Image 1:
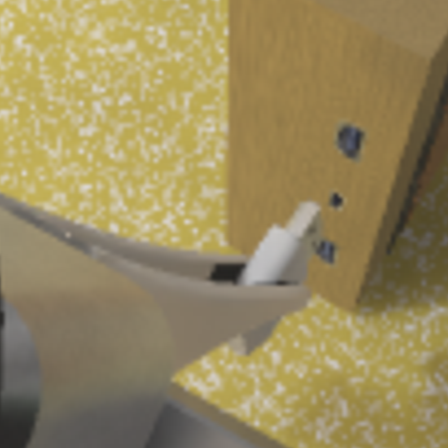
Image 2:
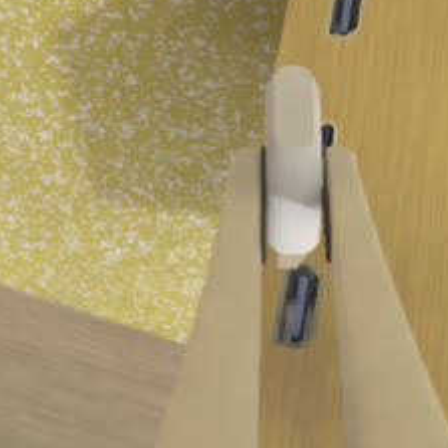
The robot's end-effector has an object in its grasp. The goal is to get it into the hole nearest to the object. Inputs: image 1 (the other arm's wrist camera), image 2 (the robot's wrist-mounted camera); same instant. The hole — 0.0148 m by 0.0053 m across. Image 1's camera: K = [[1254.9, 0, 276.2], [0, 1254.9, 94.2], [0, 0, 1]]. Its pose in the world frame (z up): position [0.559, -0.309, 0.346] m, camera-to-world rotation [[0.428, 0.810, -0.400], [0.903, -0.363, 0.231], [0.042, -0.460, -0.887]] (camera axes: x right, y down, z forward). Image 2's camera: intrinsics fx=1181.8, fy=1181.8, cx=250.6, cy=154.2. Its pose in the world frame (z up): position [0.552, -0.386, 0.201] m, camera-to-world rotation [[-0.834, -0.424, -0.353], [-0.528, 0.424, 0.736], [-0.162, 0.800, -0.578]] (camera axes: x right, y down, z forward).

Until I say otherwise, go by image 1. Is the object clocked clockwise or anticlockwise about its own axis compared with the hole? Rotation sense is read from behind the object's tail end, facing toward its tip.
anticlockwise
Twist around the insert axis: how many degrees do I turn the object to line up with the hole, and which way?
9°, clockwise
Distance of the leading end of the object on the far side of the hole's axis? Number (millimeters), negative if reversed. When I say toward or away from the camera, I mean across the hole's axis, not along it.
2.7
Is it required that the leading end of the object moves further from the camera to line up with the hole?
no
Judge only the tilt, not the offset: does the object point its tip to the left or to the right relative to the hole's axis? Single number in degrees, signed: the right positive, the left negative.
2
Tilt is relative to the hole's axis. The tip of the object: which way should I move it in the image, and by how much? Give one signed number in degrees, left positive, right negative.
2°
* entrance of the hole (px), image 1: [349, 140]
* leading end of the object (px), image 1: [313, 216]
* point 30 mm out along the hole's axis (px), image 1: [279, 256]
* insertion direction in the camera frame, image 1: [0.49, -0.76, 0.42]
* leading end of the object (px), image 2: [292, 228]
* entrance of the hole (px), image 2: [299, 303]
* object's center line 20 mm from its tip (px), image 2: [293, 154]
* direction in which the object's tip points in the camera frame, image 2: [0.02, 0.57, 0.82]
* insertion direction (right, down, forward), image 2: [0.05, 0.59, 0.81]
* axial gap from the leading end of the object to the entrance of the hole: 17.9 mm
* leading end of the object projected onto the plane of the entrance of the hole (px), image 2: [294, 287]
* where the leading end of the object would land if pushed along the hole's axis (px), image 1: [353, 149]
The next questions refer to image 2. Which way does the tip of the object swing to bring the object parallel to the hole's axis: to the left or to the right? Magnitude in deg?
1 degree right
